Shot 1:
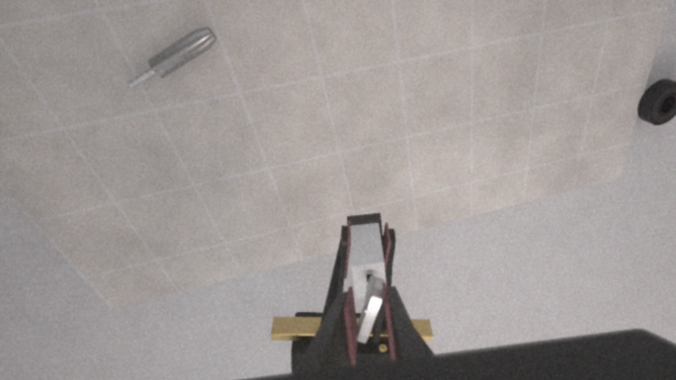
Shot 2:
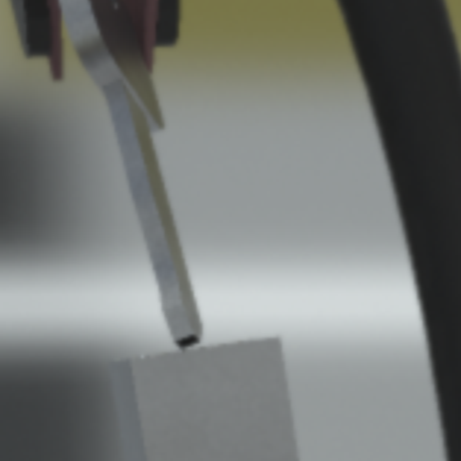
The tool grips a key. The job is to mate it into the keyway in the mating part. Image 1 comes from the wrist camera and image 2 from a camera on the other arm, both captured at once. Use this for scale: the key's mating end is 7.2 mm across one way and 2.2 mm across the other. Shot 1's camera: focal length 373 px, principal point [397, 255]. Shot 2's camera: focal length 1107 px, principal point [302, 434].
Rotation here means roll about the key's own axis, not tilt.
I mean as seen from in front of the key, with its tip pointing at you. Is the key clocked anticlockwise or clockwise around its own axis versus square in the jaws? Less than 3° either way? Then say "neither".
anticlockwise
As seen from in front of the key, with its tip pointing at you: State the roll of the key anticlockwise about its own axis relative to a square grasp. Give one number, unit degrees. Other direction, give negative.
26
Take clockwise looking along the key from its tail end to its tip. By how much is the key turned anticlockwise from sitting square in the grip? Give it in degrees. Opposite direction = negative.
-26
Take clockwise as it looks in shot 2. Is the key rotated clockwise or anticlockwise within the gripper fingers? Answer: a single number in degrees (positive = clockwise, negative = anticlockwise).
-26
